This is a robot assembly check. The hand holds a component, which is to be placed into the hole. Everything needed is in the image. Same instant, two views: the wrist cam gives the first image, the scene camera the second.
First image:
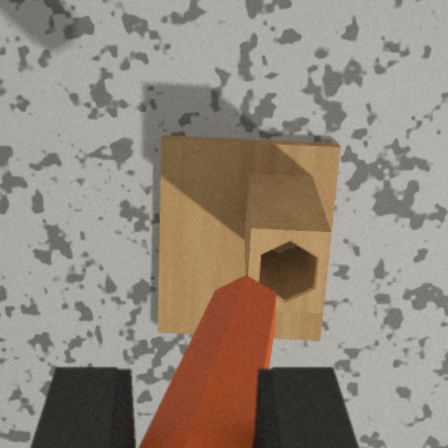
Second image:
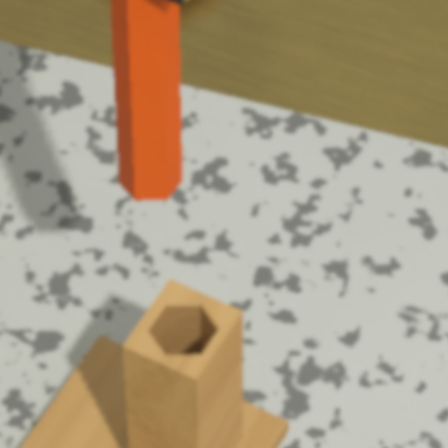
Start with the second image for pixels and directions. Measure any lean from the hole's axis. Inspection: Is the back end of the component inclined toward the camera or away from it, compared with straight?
The back end is inclined 10.8° away from the camera.

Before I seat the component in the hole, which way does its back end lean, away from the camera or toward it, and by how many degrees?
Away from the camera, by 10.8 degrees.

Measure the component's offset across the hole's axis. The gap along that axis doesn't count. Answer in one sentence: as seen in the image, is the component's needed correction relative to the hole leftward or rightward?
Its needed correction is rightward.

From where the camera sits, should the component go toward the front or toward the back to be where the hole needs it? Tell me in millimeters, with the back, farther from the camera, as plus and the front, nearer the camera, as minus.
-11.1 mm
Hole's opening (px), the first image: x=287, y=271
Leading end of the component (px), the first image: x=245, y=308
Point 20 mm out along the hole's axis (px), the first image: x=293, y=306
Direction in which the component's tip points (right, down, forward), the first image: [0.13, -0.22, 0.97]
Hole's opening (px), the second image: x=183, y=328
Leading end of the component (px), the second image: x=150, y=182
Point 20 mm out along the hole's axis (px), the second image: x=181, y=273
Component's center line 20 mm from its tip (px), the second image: x=148, y=107
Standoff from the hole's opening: 36.7 mm
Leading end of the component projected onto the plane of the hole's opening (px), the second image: x=155, y=287
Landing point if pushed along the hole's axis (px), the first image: x=243, y=243
